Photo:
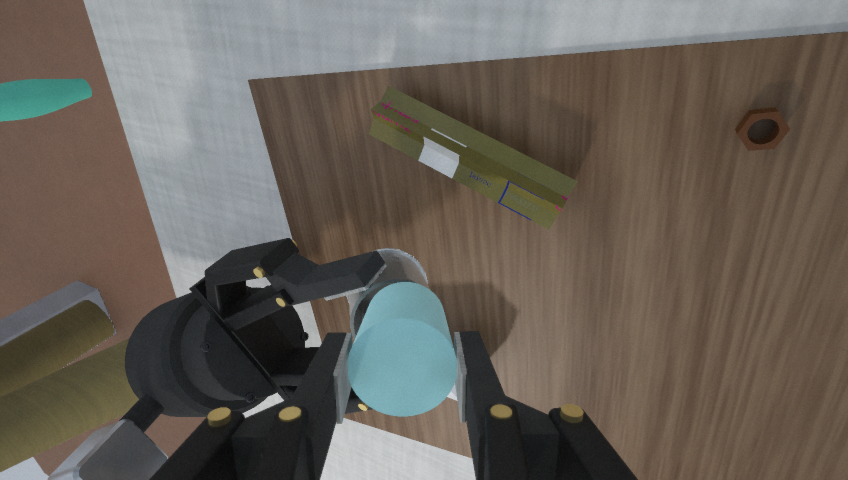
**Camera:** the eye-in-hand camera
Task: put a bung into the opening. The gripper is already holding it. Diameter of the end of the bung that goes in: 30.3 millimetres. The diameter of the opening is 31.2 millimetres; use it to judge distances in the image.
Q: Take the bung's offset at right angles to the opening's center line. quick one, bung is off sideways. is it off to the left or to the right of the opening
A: to the right
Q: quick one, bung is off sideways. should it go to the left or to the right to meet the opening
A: to the left
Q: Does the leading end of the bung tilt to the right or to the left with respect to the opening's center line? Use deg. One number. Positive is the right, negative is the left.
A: 8.7
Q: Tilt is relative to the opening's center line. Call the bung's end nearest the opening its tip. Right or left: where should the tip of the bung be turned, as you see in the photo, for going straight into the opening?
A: left
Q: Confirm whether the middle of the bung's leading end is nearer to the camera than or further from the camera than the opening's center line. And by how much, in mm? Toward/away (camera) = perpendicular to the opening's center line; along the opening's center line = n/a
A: nearer, 2 mm
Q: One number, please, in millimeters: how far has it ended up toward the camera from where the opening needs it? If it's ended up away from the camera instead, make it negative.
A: +2 mm
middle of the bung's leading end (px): (405, 318)
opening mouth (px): (395, 322)
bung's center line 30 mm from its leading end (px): (402, 360)
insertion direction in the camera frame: [-0.16, -0.27, 0.95]
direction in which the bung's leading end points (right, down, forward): [0.00, -0.28, 0.96]
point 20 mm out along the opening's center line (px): (402, 347)
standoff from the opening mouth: 4 mm
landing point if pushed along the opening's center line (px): (404, 314)
